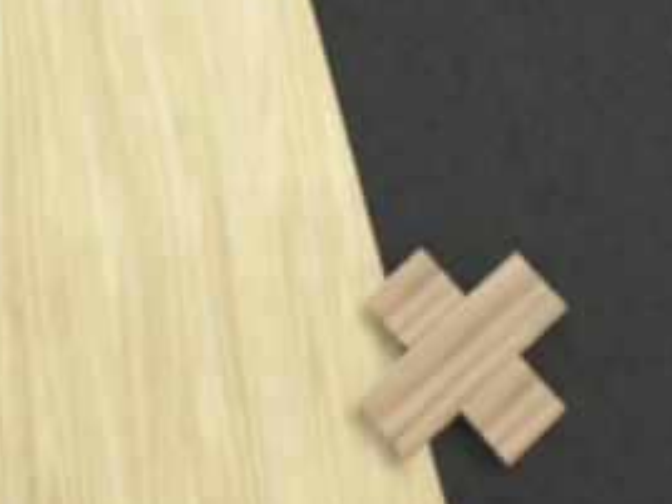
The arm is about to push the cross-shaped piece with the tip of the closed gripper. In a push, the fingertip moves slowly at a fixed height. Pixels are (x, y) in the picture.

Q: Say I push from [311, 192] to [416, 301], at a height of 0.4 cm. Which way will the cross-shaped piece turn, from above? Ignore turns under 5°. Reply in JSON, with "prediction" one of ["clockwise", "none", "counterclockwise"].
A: {"prediction": "none"}
